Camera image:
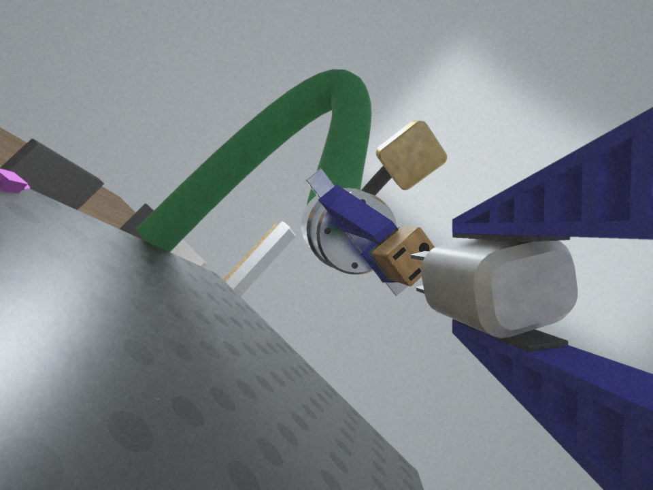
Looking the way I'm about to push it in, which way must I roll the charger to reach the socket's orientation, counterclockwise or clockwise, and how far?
Counterclockwise, 28.2°.
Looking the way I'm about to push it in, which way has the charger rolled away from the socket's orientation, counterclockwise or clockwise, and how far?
Clockwise, 28.2°.
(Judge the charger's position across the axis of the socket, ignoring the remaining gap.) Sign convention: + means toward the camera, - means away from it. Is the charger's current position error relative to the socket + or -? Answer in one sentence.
The error is +.
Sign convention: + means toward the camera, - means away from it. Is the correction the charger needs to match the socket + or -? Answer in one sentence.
The correction is -.
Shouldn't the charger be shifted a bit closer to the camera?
No
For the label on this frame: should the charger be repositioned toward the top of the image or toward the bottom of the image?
Top
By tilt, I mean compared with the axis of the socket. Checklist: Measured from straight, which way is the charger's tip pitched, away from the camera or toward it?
The tip is pitched 1.9° away from the camera.
